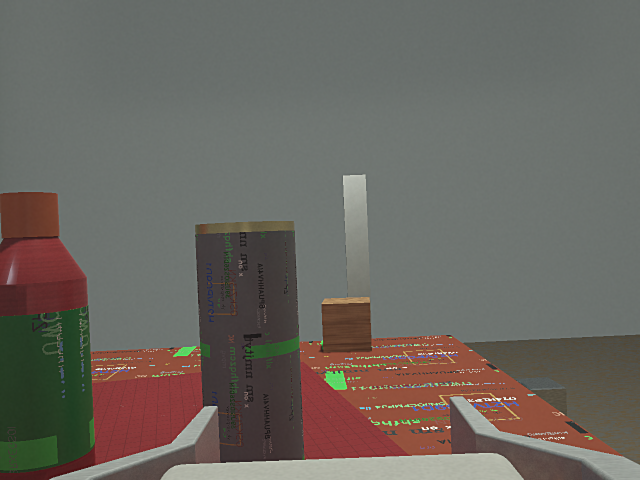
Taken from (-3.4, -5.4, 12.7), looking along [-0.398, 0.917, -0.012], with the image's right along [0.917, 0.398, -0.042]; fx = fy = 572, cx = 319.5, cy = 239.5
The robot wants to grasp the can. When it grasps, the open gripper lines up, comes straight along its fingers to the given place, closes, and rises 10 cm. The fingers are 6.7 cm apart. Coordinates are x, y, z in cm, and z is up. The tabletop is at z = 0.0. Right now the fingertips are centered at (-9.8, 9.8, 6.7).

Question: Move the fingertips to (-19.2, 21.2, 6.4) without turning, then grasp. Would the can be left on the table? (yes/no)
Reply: no

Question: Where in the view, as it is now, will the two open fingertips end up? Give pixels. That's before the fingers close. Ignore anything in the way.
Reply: (191, 354) and (316, 349)
